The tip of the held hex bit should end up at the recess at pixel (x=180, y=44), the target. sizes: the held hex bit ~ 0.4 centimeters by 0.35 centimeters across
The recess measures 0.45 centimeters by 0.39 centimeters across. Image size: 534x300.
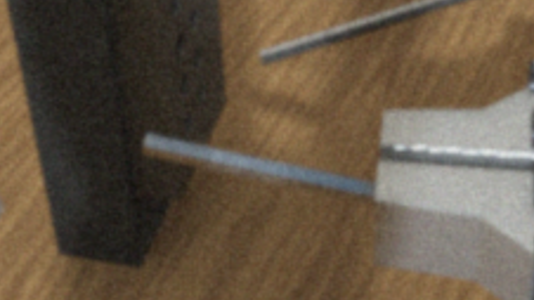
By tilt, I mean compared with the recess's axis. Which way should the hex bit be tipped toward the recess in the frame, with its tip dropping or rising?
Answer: dropping

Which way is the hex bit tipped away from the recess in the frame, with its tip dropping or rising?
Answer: rising

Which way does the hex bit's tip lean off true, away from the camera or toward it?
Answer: Toward

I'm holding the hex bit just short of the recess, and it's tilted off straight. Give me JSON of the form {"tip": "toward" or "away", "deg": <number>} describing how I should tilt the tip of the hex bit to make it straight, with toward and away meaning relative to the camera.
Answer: {"tip": "away", "deg": 13}

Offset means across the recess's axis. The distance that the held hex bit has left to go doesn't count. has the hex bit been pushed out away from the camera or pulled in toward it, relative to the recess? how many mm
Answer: pulled in toward the camera, 17.6 mm

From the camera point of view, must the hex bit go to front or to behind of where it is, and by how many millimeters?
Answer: To behind, 17.6 mm

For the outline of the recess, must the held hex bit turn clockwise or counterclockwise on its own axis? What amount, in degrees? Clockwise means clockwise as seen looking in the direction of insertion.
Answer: Unclear from this view: probably between 28° clockwise and 18° counterclockwise. A closer look or another angle would help.

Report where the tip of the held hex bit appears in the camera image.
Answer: (145, 143)

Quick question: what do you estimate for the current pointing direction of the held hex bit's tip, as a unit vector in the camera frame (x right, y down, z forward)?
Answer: [-0.97, -0.22, -0.07]

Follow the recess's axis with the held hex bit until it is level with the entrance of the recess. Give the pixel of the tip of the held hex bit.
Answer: (134, 141)

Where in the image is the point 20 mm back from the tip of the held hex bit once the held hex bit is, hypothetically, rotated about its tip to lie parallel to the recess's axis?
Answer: (262, 160)

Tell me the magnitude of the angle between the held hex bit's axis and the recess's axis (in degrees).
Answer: 14
